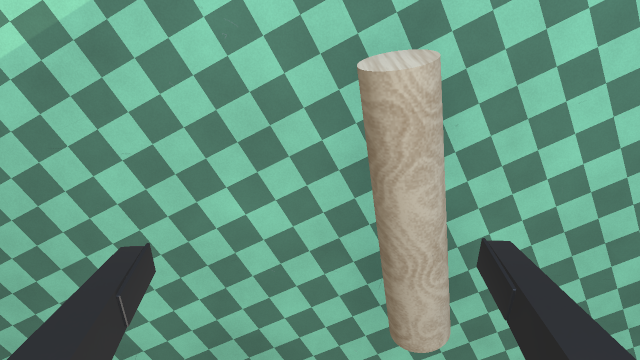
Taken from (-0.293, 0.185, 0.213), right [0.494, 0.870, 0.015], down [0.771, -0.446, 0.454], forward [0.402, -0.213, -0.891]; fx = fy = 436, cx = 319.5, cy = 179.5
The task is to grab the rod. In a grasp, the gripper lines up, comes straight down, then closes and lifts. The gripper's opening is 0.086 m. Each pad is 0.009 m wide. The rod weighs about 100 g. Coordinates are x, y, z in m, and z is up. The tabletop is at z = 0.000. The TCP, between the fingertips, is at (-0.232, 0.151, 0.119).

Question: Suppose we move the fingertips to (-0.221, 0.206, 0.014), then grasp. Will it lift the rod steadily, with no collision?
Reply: Yes.

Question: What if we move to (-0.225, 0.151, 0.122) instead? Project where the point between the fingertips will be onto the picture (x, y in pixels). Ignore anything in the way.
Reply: (328, 278)

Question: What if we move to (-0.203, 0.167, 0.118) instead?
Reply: (415, 301)

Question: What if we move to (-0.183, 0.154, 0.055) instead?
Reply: (376, 242)

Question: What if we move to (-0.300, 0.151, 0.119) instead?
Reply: (150, 19)
